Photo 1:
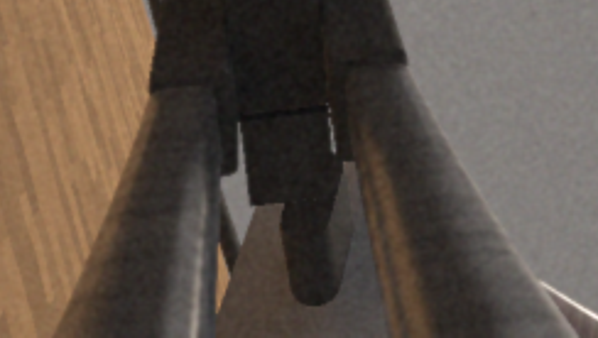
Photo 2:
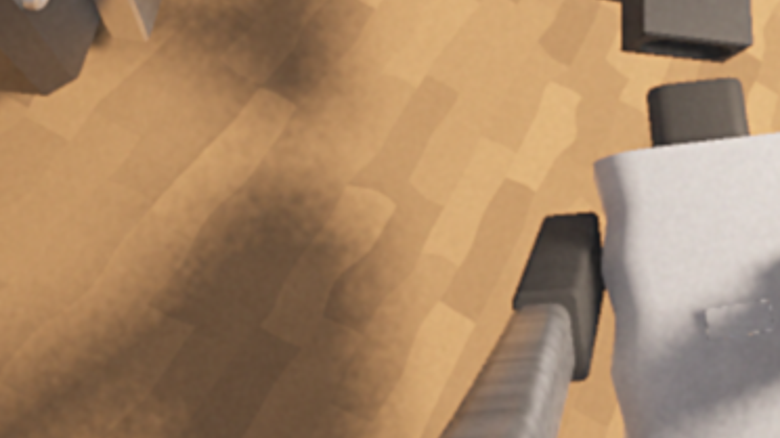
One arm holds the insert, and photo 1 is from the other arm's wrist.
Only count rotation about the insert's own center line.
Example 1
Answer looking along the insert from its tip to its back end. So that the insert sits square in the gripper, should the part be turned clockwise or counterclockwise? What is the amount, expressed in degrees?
clockwise, 9 degrees
